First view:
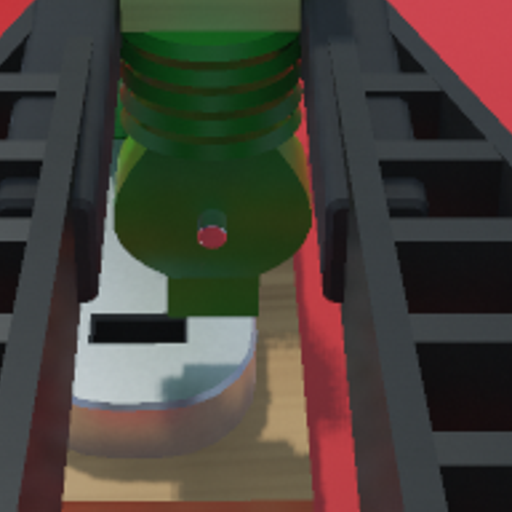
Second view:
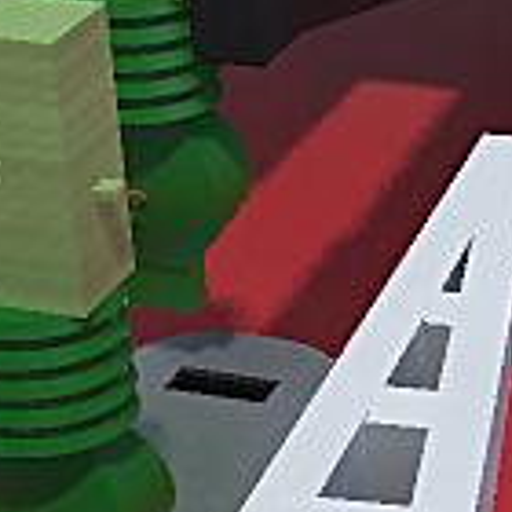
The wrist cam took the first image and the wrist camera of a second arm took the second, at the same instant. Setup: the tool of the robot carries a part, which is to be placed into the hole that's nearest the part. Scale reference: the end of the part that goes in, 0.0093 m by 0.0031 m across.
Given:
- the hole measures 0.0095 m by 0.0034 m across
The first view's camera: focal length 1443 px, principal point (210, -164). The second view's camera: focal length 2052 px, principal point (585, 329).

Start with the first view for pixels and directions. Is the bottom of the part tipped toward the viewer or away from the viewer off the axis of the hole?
toward

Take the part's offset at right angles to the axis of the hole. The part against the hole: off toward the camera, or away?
toward the camera

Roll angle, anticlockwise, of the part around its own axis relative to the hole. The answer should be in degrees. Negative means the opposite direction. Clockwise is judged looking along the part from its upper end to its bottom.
0

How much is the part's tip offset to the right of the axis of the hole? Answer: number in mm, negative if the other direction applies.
8

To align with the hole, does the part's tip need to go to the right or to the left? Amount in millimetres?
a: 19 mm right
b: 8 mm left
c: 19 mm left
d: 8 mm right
b

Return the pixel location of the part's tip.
(213, 307)

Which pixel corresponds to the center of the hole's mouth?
(138, 328)

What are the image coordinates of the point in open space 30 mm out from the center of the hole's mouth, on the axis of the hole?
(132, 94)

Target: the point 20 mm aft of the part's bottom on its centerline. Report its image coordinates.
(211, 142)

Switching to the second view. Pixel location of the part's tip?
(159, 300)

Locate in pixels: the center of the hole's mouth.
(222, 384)

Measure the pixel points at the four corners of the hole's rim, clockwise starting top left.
(185, 369), (273, 383), (260, 400), (170, 386)

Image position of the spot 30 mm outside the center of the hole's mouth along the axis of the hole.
(197, 104)

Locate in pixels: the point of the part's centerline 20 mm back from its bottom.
(137, 119)

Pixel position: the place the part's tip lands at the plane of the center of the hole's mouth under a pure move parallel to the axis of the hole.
(165, 355)

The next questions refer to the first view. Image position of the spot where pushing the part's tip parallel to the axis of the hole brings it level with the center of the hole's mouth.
(213, 354)

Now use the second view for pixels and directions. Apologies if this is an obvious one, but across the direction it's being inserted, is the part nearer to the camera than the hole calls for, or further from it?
further

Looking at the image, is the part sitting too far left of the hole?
Yes
